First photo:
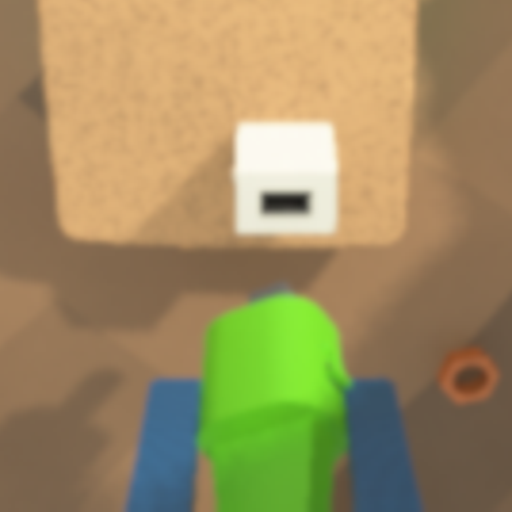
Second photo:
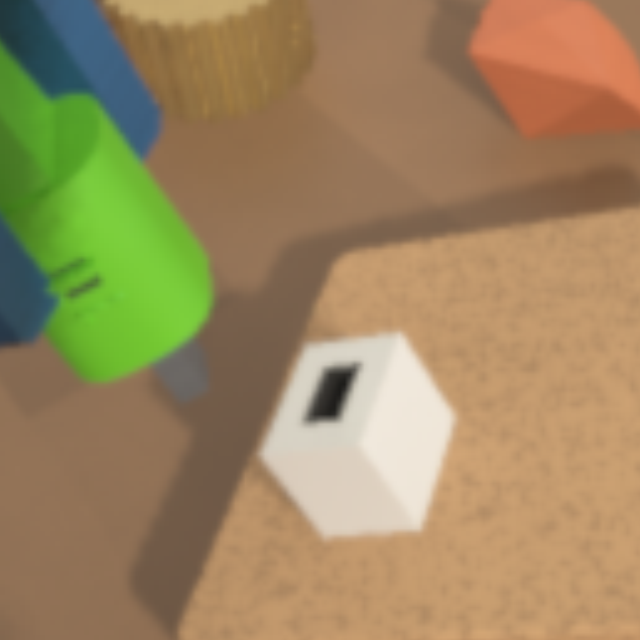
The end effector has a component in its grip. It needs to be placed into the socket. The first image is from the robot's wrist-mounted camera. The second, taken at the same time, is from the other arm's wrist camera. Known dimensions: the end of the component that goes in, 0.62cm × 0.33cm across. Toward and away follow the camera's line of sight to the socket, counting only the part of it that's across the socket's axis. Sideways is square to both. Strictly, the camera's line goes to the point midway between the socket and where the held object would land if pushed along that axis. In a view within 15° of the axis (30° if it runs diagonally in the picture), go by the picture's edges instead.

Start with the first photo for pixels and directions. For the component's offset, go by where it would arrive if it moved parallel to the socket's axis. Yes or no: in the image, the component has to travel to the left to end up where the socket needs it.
No
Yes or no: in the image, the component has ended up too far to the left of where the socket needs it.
Yes
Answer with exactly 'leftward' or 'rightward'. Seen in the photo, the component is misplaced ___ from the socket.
leftward
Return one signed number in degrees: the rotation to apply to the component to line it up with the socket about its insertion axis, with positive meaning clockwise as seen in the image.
29
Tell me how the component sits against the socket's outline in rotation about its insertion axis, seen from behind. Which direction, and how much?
Counterclockwise, 29 degrees
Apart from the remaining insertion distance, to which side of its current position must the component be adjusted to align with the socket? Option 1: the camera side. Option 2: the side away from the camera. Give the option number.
1
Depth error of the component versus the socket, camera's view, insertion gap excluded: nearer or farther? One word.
farther
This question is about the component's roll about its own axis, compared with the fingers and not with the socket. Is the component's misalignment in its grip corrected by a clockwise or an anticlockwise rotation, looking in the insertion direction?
Clockwise
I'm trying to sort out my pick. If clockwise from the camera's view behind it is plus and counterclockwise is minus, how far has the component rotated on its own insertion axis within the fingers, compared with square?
-29°
